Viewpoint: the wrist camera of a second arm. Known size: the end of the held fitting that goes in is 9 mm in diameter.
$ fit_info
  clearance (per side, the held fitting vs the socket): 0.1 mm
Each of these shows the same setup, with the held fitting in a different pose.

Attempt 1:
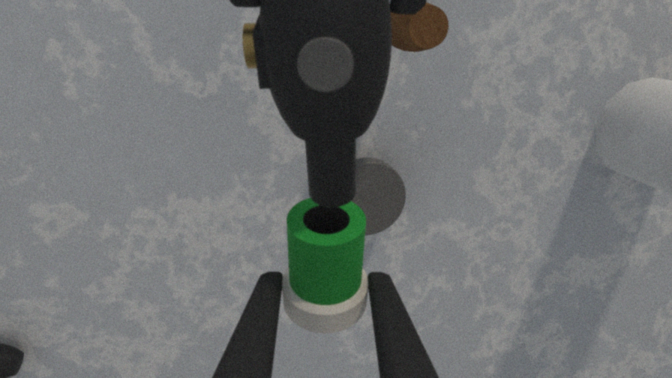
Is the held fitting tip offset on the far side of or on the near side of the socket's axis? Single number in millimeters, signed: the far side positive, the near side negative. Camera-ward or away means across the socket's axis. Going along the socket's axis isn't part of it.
0.9
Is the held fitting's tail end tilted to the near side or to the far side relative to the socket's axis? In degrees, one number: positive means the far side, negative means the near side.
-1.1
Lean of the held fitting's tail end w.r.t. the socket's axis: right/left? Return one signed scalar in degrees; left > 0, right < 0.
3.1
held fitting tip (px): [332, 193]
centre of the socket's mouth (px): [326, 219]
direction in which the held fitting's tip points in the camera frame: [0.03, 0.81, 0.59]

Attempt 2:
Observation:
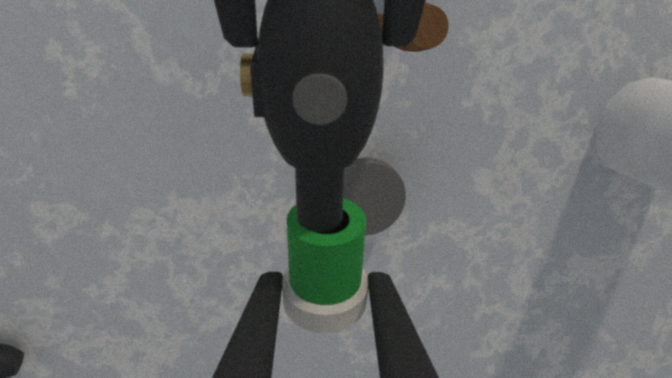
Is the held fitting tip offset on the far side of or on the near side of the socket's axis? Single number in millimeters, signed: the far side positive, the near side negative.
0.2
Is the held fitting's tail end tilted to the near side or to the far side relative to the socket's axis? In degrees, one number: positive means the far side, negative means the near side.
0.0
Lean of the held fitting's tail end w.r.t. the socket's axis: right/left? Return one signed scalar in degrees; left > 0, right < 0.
0.0
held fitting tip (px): [319, 217]
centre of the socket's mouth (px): [326, 219]
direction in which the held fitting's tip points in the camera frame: [-0.02, 0.82, 0.58]

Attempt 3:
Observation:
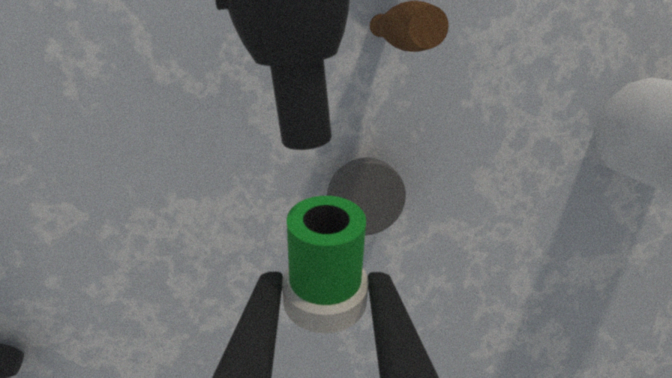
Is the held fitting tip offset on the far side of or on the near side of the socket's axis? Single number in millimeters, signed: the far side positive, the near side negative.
1.8
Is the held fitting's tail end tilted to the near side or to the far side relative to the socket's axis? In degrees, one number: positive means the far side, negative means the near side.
8.5
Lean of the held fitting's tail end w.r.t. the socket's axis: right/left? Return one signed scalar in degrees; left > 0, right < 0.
6.5
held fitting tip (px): [307, 140]
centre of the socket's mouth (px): [326, 219]
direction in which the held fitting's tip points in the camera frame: [0.09, 0.89, 0.45]

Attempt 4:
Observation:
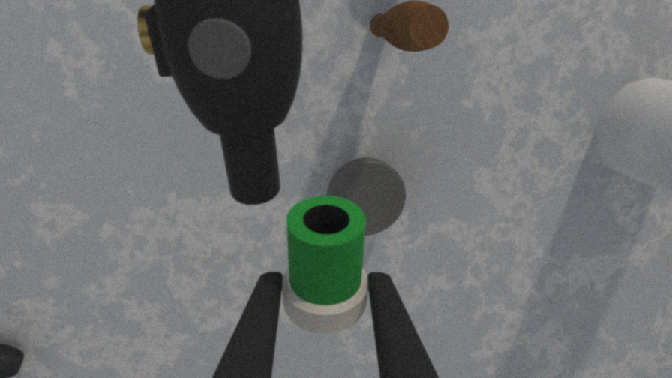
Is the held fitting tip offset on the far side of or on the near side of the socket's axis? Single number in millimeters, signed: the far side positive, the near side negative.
-2.0
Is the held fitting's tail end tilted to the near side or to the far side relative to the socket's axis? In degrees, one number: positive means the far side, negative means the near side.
-0.8
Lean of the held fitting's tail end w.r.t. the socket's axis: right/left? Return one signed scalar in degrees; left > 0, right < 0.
2.6
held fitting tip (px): [255, 190]
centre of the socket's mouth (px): [326, 219]
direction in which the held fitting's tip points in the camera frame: [0.02, 0.81, 0.59]

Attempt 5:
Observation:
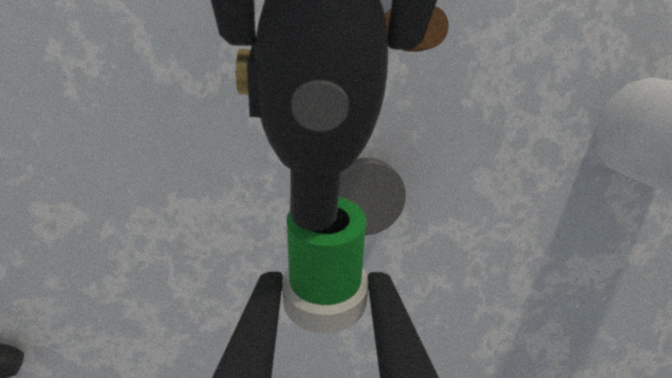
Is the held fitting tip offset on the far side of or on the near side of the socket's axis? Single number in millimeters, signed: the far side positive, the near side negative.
-1.0
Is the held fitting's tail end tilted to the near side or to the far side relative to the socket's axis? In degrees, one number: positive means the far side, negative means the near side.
-4.9
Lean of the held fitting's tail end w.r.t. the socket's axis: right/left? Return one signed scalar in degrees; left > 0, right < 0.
-2.3
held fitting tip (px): [313, 214]
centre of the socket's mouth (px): [326, 219]
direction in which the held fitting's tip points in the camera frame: [-0.07, 0.76, 0.64]

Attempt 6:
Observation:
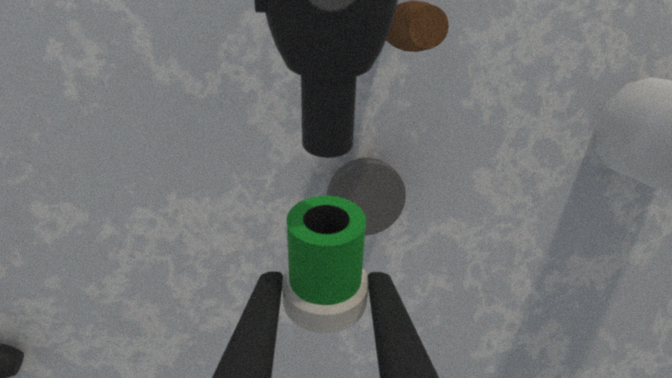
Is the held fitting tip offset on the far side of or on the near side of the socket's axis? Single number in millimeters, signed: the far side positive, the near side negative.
0.0
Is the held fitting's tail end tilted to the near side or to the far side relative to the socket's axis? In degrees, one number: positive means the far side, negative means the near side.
0.0
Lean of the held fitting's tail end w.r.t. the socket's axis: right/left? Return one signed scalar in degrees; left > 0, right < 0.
0.0
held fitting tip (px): [327, 145]
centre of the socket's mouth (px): [326, 219]
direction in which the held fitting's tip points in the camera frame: [-0.02, 0.82, 0.58]

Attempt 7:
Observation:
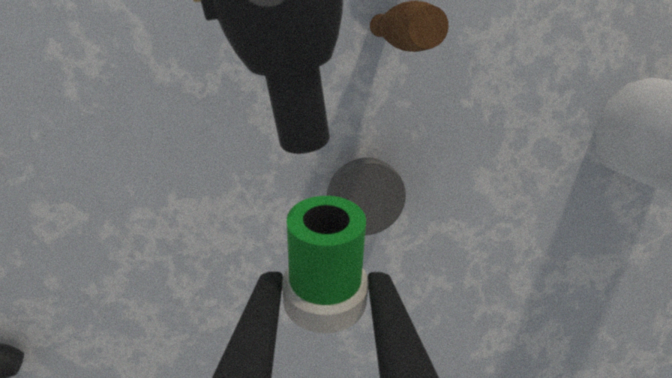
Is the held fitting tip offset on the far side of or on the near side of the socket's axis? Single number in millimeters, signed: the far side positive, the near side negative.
1.4
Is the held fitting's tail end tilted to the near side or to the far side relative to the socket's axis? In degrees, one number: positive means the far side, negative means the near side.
1.8
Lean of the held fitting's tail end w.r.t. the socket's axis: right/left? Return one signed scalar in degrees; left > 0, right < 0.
8.6
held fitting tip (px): [305, 141]
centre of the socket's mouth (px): [326, 219]
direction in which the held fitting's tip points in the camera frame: [0.13, 0.82, 0.55]

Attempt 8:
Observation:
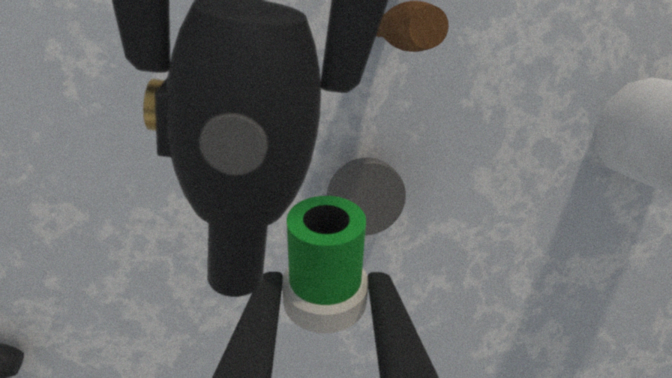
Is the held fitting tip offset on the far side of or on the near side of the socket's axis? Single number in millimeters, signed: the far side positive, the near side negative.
-15.3
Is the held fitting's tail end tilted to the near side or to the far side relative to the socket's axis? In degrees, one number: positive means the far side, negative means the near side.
3.4
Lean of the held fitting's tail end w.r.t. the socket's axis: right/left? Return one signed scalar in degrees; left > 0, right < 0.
-7.6
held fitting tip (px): [235, 278]
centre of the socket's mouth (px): [326, 219]
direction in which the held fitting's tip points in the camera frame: [-0.15, 0.85, 0.51]
